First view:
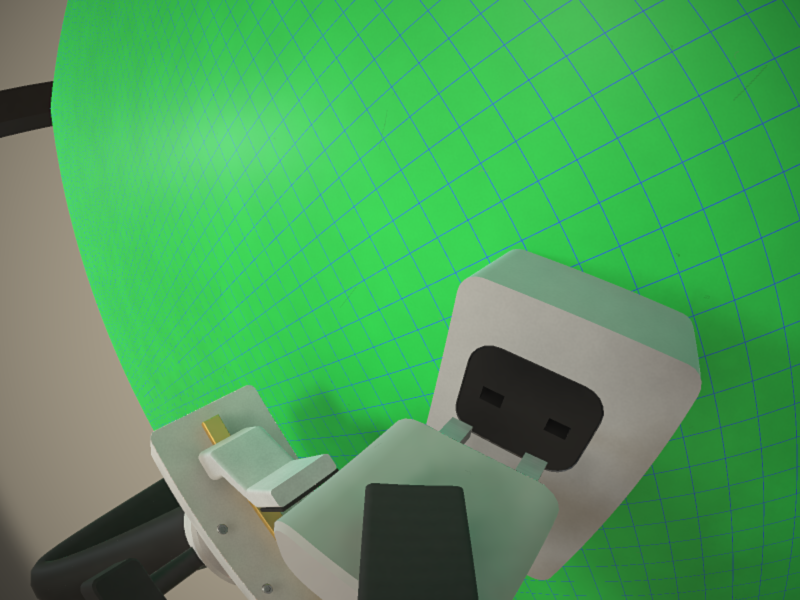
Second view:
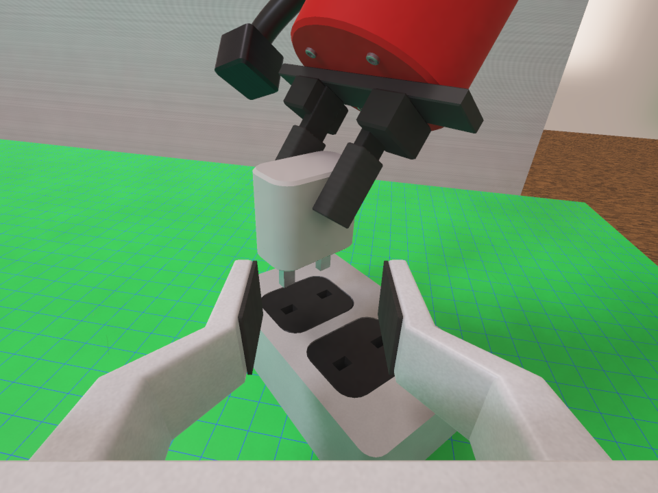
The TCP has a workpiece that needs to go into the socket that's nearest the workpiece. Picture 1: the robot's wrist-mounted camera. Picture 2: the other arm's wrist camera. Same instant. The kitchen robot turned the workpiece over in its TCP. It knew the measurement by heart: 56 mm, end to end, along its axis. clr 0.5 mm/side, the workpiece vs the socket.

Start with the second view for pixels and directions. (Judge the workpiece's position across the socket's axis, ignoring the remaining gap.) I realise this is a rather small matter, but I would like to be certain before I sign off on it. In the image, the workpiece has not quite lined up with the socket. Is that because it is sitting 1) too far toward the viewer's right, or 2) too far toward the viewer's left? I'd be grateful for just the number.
2

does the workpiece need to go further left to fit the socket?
no

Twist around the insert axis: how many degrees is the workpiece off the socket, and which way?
3°, counterclockwise

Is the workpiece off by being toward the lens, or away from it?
Toward the lens, 0.7 mm.

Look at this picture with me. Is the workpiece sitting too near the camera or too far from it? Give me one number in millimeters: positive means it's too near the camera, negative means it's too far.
+0.7 mm
